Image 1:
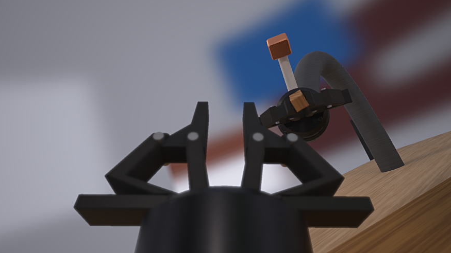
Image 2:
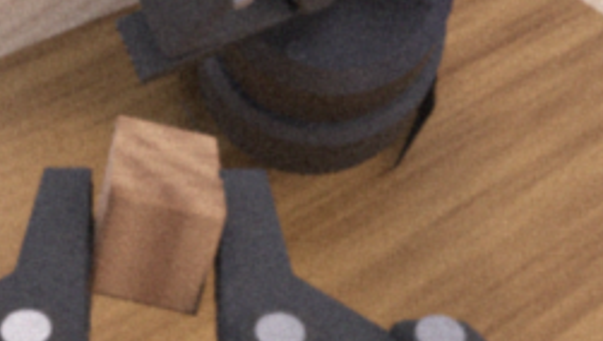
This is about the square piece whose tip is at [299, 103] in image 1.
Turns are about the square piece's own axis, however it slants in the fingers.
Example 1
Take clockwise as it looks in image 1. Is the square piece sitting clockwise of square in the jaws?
no
